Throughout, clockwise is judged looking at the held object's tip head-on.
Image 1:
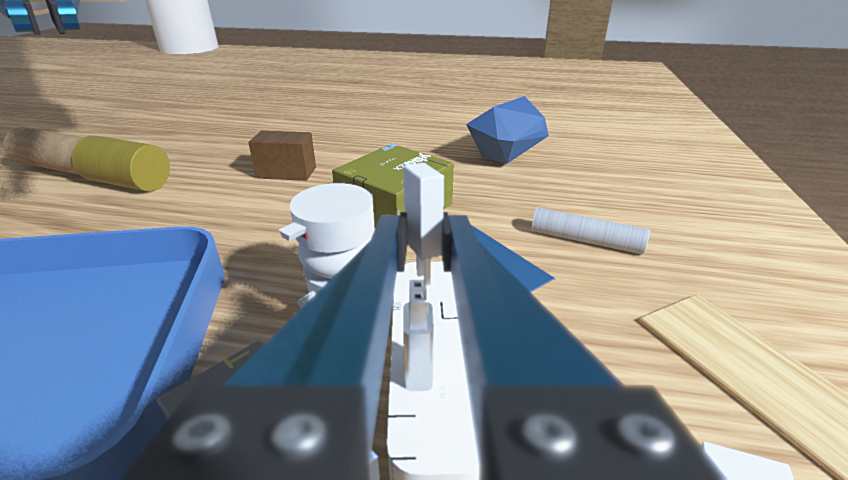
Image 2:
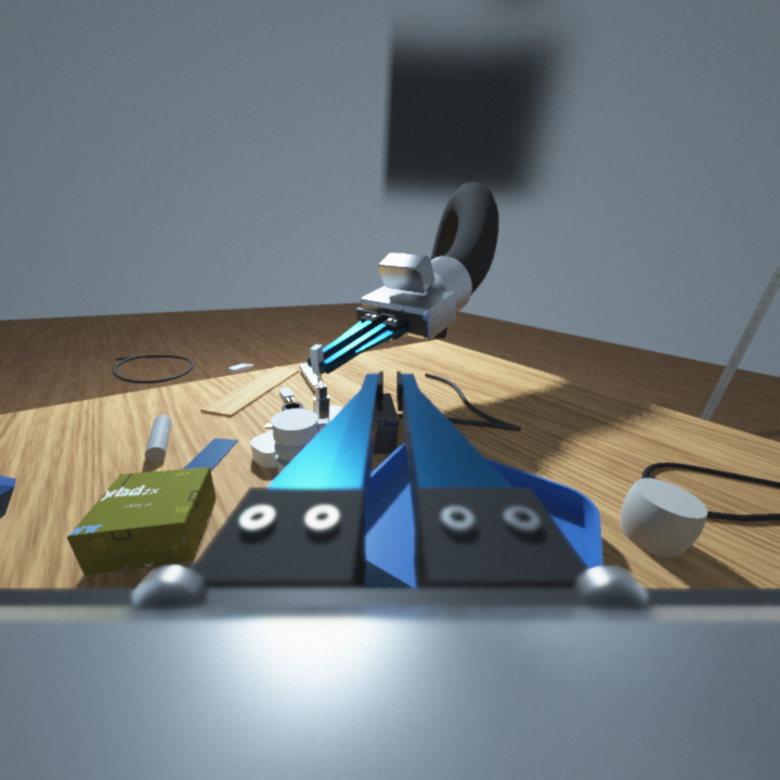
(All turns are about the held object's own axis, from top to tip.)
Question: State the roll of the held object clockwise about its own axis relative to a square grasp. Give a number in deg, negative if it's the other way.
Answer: 25
